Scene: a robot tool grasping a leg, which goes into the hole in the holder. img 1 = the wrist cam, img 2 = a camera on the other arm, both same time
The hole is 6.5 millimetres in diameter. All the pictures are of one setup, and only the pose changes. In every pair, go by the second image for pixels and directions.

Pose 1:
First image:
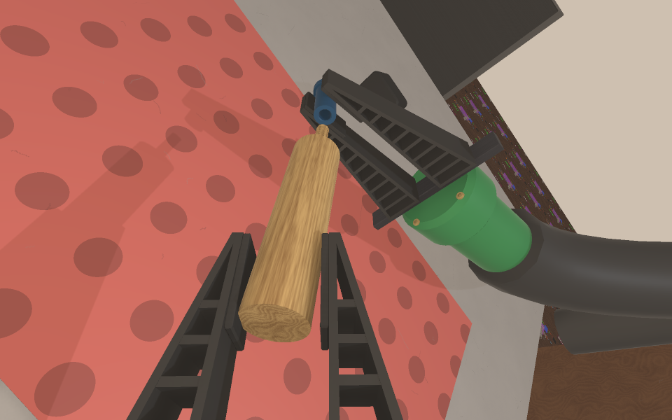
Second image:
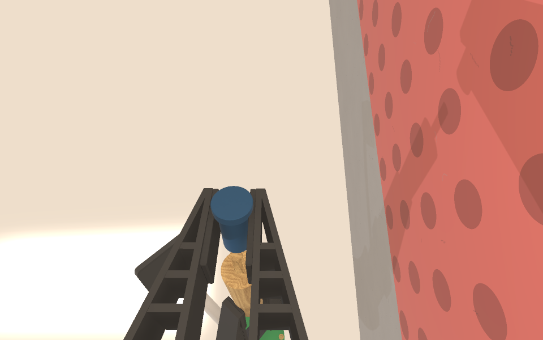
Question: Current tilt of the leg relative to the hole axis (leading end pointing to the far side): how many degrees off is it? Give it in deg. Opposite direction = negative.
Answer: -6

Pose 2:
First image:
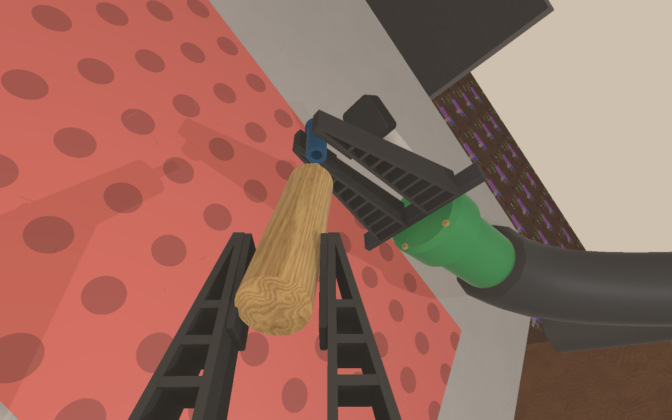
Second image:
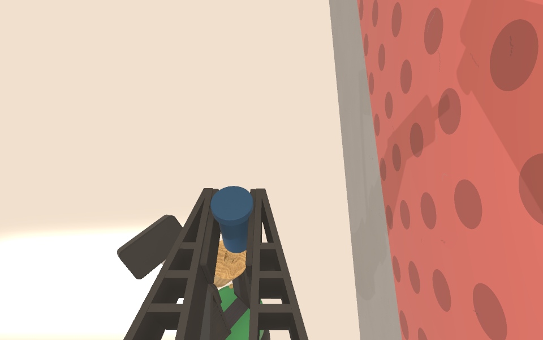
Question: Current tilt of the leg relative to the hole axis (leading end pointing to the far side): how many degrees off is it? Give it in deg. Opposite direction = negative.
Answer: -20
